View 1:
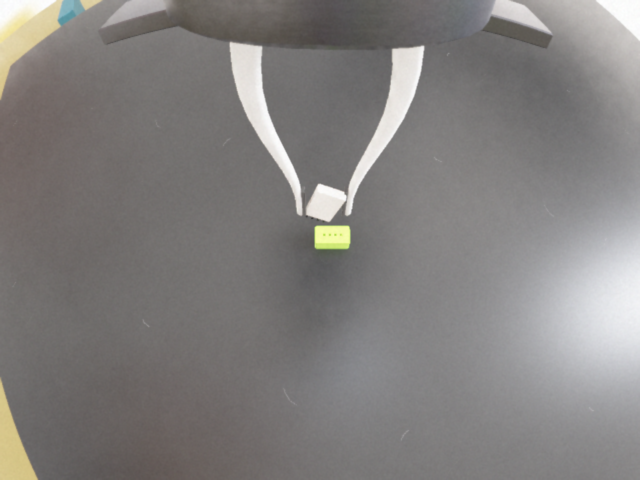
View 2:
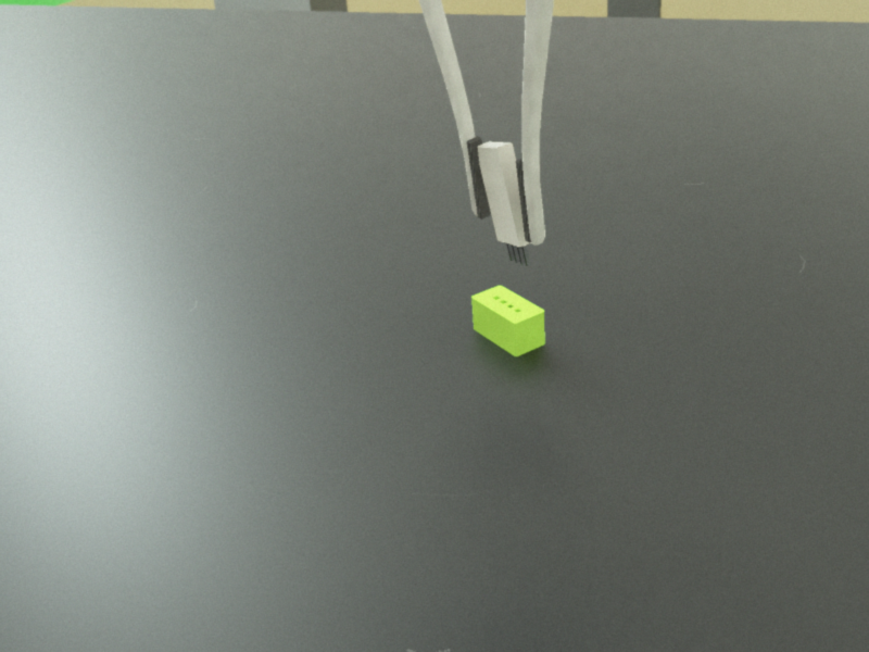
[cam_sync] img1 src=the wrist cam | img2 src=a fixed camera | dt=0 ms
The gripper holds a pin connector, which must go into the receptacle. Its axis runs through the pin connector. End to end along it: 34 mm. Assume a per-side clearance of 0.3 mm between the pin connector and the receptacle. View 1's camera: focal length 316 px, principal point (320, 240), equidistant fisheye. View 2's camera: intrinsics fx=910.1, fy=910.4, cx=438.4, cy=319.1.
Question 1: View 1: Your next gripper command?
Tilt the pin connector's tail end 16° to the left and 2° nearer to the camera, pivoting on its bottom. Twist it 12° anticlockwise, as seen from its tail end. Move the pin connector 11.2 mm to the right and 2.7 mm nearer to the camera. Then push it straight in.

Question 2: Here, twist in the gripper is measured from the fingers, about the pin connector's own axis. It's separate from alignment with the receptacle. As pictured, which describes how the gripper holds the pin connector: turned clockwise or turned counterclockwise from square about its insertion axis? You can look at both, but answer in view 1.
It's held turned clockwise from square.
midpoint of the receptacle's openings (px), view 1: (332, 234)
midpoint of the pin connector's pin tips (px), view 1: (314, 219)
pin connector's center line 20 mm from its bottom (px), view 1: (324, 204)
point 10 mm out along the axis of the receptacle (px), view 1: (333, 229)
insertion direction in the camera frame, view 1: [0.00, 0.33, 0.94]
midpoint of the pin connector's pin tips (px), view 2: (520, 262)
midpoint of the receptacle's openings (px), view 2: (507, 303)
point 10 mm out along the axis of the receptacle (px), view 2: (506, 274)
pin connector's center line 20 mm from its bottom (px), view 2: (504, 193)
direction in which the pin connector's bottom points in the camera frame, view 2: [0.24, 0.93, 0.29]
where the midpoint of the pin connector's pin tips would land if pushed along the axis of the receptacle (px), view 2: (522, 321)
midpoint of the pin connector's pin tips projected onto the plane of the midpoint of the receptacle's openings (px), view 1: (315, 230)

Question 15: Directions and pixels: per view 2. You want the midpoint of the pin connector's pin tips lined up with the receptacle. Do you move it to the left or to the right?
left
